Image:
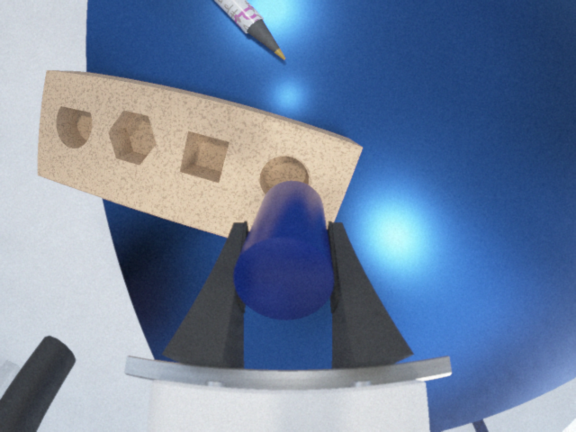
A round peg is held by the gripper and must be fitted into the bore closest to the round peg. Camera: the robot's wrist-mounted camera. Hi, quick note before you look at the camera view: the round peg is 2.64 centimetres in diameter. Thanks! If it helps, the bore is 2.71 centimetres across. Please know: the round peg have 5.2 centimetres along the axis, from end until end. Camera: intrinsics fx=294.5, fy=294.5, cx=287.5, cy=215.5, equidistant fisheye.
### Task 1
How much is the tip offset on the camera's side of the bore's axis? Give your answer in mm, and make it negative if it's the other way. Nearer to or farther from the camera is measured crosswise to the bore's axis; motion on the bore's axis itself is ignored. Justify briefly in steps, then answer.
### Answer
Tip at (292,210), bore at (284,180)
Gap along the axis ≈ 39.3 mm
Pushed straight in, it lands at (291,184)
Its miss has a component of 4.1 px farther from the camera
Scale that way ≈ 1.76 px/mm
Offset = 4.1 / 1.76 = 2.3 mm
Final answer: -2.3
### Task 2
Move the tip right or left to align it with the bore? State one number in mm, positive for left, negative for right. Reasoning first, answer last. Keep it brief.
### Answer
Tip at (292,210), bore at (284,180)
Gap along the axis ≈ 39.3 mm
Pushed straight in, it lands at (291,184)
Its miss has a component of 7.1 px right
Scale that way ≈ 1.83 px/mm
Offset = 7.1 / 1.83 = 3.9 mm
Final answer: 3.9
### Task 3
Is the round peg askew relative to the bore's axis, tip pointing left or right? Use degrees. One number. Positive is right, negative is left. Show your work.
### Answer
Tip at (292,210)
50 mm back along its center line: (283,277)
If it were straight, that would be at (295,278)
The difference has a component of 11.4 px left
At about 3.74 px/mm, that's 11.4 / 3.74 = 3.0 mm
Its rear end leans asin(3.0 / 50) = 3° that way, so its tip points right
Final answer: 3
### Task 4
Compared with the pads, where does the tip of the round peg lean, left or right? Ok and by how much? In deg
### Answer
Right, 3°
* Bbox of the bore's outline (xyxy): [259, 156, 308, 203]
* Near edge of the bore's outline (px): (284,156)
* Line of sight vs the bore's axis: 15°
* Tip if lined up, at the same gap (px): (283,205)
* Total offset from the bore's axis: 4.5 mm
